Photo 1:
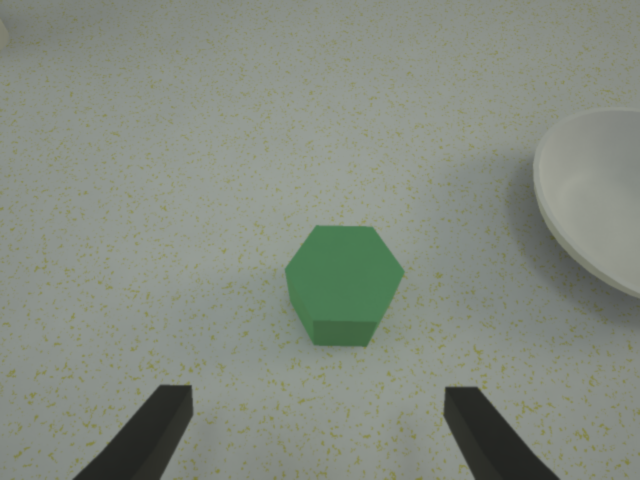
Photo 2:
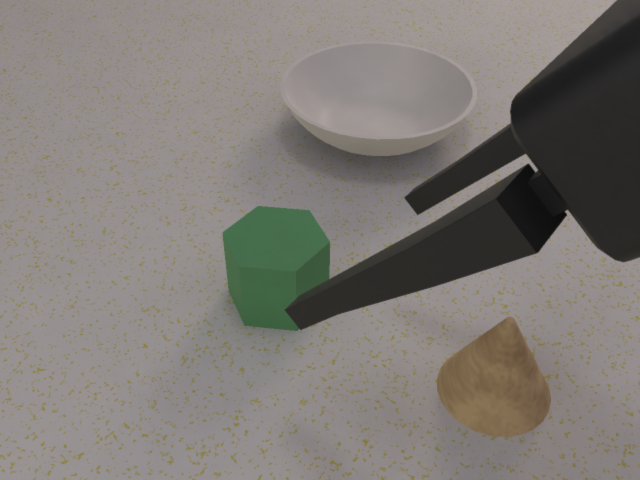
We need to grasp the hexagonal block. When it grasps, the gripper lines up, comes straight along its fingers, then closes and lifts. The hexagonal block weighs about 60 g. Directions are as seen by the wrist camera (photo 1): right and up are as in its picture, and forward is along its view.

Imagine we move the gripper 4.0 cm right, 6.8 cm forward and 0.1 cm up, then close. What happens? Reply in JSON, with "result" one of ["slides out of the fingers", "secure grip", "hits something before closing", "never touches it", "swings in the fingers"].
{"result": "hits something before closing"}

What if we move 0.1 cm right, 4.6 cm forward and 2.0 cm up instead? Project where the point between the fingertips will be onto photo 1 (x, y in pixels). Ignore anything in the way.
(320, 305)

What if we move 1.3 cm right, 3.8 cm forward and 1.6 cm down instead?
(351, 402)
